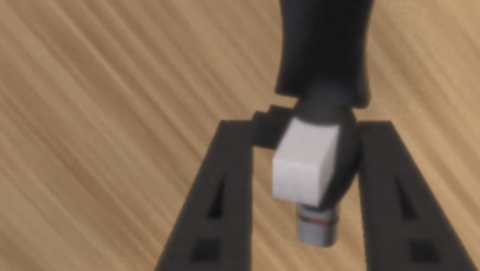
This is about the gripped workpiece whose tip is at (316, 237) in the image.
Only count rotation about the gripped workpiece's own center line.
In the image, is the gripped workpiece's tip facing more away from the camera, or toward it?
Away
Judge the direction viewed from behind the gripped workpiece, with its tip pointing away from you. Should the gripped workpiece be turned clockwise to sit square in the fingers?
No
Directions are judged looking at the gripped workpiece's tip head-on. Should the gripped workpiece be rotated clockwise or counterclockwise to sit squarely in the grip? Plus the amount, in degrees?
Clockwise, 18°
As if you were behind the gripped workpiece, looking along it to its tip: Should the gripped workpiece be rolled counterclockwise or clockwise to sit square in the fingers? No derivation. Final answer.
Counterclockwise
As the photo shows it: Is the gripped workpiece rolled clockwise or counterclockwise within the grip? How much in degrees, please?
Clockwise, 18°
